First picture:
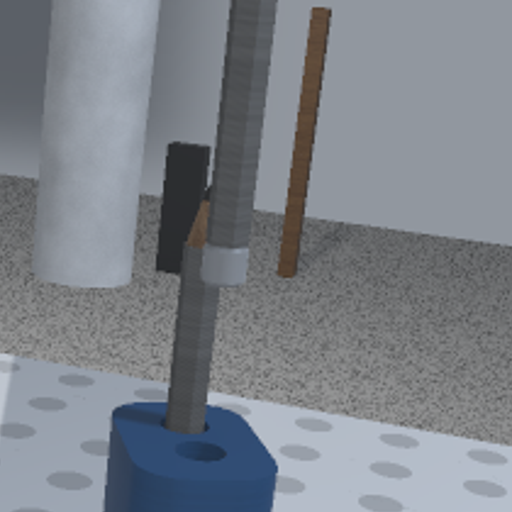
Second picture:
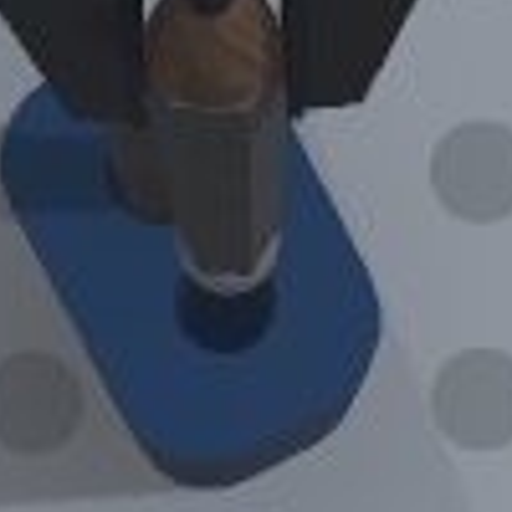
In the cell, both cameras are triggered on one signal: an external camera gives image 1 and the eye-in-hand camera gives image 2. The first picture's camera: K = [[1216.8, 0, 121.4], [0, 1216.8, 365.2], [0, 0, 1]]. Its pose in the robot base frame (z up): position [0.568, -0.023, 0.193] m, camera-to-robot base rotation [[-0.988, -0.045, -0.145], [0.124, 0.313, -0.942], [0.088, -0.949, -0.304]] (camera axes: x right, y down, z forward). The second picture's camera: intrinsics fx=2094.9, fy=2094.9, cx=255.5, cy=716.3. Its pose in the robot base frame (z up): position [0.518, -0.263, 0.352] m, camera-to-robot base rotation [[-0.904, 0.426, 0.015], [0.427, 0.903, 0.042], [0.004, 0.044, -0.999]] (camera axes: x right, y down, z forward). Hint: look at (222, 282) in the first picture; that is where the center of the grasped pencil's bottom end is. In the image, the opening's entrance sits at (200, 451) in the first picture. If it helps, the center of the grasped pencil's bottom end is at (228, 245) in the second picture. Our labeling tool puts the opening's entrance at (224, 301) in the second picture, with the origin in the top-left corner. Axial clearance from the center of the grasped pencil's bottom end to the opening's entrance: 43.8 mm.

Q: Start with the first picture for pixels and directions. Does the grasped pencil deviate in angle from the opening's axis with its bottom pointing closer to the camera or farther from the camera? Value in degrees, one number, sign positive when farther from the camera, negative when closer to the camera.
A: 0
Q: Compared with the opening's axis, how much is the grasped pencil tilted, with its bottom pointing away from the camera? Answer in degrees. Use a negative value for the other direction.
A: 0
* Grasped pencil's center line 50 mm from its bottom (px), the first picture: (246, 69)
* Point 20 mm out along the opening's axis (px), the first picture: (208, 375)
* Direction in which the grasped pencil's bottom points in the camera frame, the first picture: [-0.08, 0.95, 0.31]
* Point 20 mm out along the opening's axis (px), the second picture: (222, 275)
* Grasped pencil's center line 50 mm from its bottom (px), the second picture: (220, 141)
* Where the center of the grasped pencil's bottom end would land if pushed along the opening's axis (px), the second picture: (231, 307)
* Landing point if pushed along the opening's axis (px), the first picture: (202, 452)
